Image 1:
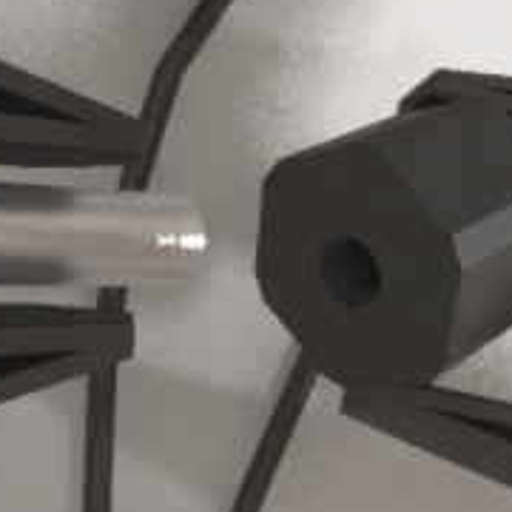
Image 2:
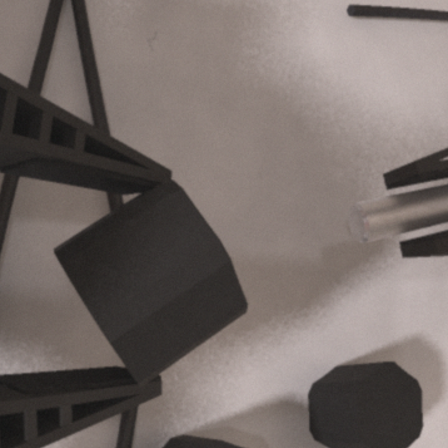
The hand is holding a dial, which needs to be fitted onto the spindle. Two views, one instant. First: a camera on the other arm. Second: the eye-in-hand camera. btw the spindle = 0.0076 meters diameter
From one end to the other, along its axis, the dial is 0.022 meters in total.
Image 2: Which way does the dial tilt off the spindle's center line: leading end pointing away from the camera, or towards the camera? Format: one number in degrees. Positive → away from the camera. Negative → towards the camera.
0.9
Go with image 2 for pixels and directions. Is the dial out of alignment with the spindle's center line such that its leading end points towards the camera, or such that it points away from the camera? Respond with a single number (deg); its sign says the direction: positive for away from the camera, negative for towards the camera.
0.9
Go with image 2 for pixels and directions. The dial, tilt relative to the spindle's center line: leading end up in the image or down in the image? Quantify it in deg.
up, 18.6°
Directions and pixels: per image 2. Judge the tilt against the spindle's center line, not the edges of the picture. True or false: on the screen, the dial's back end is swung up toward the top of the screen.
False
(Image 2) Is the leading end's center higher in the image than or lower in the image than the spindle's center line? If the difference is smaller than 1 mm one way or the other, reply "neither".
higher
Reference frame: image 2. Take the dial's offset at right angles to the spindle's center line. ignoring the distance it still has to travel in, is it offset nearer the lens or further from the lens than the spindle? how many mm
further from the lens, 4 mm
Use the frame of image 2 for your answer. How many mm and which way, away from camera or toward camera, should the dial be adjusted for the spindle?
4 mm toward the camera.
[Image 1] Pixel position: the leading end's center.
(349, 272)
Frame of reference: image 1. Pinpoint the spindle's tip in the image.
(177, 240)
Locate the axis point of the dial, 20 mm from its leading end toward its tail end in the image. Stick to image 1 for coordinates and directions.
(456, 217)
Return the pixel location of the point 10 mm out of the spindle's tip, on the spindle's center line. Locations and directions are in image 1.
(258, 243)
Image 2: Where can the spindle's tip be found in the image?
(356, 223)
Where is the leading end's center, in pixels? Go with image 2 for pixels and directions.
(202, 245)
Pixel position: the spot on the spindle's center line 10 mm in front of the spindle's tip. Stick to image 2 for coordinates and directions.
(307, 235)
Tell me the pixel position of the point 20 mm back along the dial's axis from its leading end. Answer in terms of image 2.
(105, 309)
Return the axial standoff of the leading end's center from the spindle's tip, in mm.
28 mm
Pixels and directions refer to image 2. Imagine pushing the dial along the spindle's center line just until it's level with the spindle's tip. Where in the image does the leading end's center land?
(344, 212)
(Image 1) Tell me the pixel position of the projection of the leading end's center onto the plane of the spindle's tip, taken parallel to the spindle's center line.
(146, 270)
